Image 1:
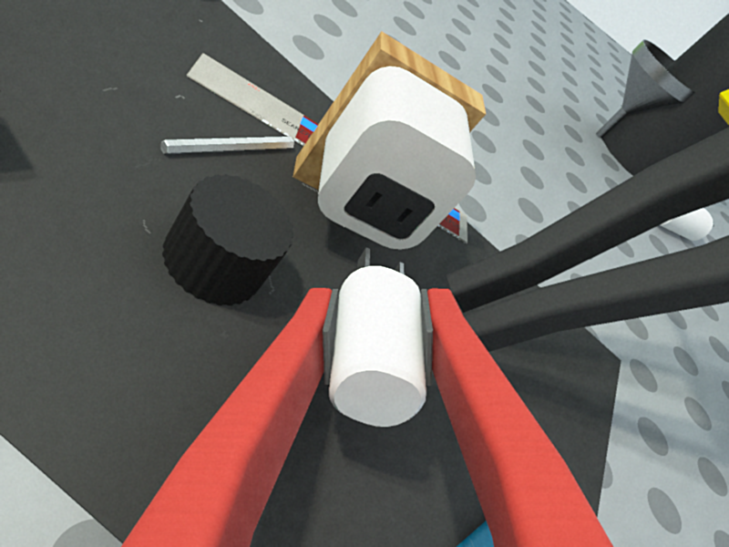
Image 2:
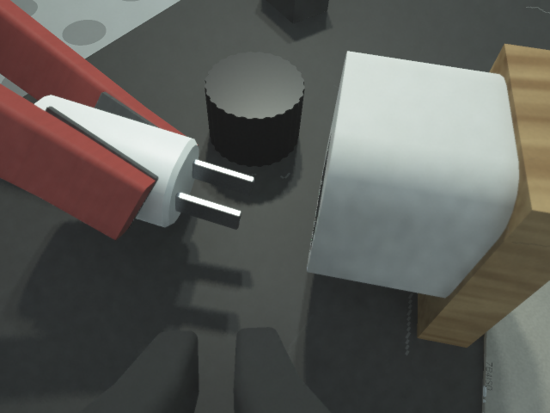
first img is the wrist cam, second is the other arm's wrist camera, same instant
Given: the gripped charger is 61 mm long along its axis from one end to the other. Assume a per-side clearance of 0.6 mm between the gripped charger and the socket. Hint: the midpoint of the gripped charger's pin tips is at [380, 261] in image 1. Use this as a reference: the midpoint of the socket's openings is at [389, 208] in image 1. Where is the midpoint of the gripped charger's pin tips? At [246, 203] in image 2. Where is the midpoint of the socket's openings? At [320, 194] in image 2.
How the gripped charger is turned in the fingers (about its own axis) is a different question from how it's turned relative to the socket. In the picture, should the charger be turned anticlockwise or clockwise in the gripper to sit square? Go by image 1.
anticlockwise
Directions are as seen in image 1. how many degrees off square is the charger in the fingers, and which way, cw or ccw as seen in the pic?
28° cw
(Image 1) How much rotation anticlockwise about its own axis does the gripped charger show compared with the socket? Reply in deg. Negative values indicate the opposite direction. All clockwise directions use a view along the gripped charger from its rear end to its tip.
5
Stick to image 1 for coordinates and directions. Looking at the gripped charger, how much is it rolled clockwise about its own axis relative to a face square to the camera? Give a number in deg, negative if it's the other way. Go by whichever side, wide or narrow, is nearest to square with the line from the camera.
27
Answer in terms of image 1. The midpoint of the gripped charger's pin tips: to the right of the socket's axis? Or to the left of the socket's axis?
Left
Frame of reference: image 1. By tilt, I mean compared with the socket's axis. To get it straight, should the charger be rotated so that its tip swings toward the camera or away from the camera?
Toward the camera
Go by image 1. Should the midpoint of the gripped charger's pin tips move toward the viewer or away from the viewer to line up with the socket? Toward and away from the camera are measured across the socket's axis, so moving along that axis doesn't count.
Toward
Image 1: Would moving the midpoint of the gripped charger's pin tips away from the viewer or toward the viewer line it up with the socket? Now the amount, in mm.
Toward, 7.4 mm
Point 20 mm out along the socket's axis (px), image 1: [388, 247]
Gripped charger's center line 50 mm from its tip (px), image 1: [378, 369]
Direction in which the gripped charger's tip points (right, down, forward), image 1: [0.03, -0.60, 0.80]
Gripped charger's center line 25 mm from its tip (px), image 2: [159, 176]
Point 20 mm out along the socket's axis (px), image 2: [244, 180]
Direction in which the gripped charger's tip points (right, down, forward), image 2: [0.95, 0.30, -0.02]
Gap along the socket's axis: 19.2 mm
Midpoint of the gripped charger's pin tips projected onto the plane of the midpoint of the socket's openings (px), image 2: [315, 216]
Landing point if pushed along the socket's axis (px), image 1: [381, 224]
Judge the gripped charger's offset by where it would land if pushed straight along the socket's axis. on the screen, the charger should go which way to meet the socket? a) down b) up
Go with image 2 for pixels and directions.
b
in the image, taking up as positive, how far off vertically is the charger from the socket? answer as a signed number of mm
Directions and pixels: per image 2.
-5.9 mm
